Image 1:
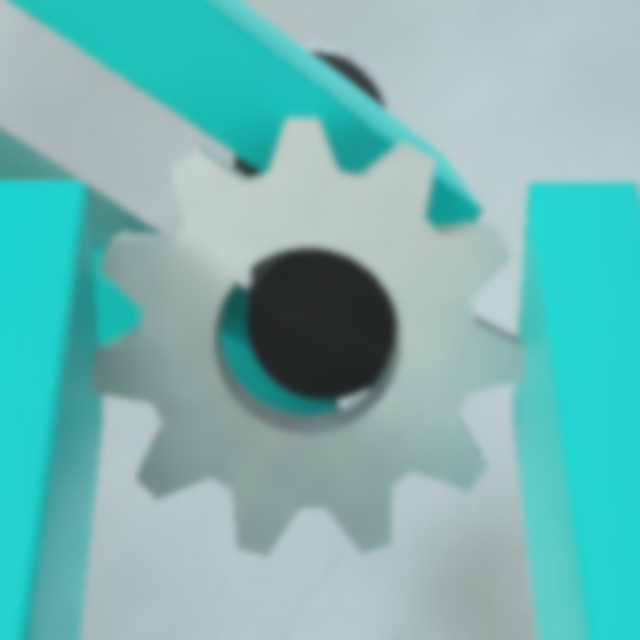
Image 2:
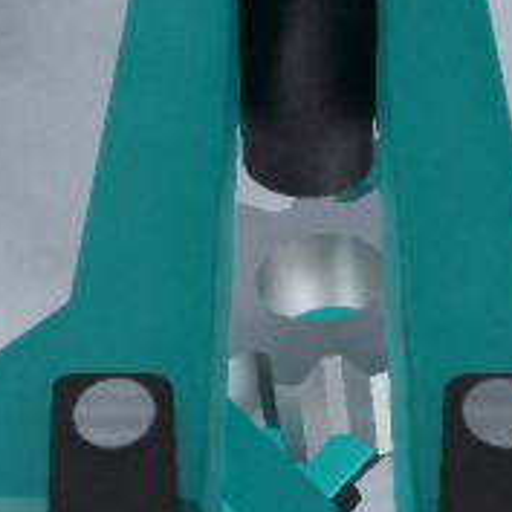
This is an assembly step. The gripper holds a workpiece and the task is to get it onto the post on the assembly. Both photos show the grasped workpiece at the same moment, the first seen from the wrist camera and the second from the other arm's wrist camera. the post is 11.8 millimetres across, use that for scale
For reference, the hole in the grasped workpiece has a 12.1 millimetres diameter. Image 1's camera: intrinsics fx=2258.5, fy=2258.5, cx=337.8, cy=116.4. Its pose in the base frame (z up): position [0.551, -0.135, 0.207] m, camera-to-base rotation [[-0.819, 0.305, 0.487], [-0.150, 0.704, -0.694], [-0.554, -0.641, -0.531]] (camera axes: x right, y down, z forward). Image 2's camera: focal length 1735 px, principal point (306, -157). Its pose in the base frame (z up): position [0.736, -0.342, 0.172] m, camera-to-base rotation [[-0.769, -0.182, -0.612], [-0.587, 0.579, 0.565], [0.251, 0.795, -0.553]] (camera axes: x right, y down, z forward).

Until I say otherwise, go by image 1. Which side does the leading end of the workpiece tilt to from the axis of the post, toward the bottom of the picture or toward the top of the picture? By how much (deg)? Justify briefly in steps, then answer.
Leading end at (307, 326)
10 mm back along its center line: (308, 342)
If it were straight, that would be at (308, 362)
The difference has a component of 19.4 px toward the top of the picture
At about 15.3 px/mm, that's 19.4 / 15.3 = 1.3 mm
Its back end leans asin(1.3 / 10) = 7° that way, so its leading end points toward the bottom of the picture
=> down, 7°
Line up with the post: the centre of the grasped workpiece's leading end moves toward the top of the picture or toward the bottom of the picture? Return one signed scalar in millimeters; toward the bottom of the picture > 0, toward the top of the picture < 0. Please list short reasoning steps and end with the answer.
Leading end at (307, 326), post at (326, 323)
Gap along the axis ≈ 11.8 mm
Pushed straight on, it lands at (307, 290)
Its miss has a component of 33.7 px toward the top of the picture
Scale that way ≈ 13.33 px/mm
Offset = 33.7 / 13.33 = 2.5 mm
=> 2.5
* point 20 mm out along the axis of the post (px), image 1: (330, 393)
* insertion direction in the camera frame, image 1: [-0.02, -0.14, 0.99]
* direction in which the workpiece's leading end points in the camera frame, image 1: [-0.01, -0.01, 1.00]
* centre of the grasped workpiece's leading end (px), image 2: (321, 275)
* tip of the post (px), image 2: (307, 154)
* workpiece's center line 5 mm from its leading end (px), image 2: (326, 319)
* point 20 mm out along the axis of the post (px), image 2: (307, 322)
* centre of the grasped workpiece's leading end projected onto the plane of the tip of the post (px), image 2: (322, 173)
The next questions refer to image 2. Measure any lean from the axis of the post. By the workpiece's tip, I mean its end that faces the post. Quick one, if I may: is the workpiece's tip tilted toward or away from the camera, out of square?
Away
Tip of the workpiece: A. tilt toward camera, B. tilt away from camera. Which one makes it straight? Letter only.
A
